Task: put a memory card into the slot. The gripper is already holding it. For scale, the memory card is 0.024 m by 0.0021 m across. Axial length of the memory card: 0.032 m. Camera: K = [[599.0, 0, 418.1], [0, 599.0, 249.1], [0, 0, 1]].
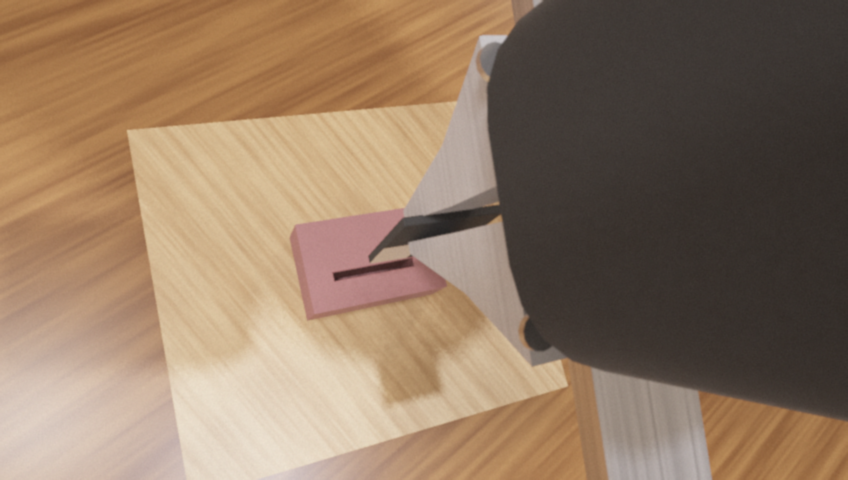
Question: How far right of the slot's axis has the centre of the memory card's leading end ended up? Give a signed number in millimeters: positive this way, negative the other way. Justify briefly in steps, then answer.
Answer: Leading end at x=411, y=253, slot at x=374, y=269
Gap along the axis ≈ 17.1 mm
Pushed straight in, it lands at x=393, y=266
Its miss has a component of 19.2 px right
Scale that way ≈ 3.31 px/mm
Offset = 19.2 / 3.31 = 5.8 mm
Answer: 5.8
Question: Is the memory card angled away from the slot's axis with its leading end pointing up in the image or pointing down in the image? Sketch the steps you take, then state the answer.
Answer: Leading end at x=411, y=253
30 mm back along its center line: x=451, y=217
If it were straight, that would be at x=452, y=221
The difference has a component of 3.8 px up in the image
At about 4.3 px/mm, that's 3.8 / 4.3 = 0.9 mm
Its back end leans asin(0.9 / 30) = 2° that way, so its leading end points down in the image
Answer: down
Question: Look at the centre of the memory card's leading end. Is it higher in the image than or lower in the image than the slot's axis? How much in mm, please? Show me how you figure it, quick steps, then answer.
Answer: Leading end at x=411, y=253, slot at x=374, y=269
Gap along the axis ≈ 17.1 mm
Pushed straight in, it lands at x=393, y=266
Its miss has a component of 3.9 px up in the image
Scale that way ≈ 3.33 px/mm
Offset = 3.9 / 3.33 = 1.2 mm
Answer: 1.2 mm higher
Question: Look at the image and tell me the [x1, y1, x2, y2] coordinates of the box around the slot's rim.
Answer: [332, 257, 414, 281]
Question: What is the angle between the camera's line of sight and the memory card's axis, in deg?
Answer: 23
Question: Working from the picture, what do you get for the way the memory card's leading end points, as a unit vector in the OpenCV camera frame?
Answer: [-0.31, 0.27, 0.91]
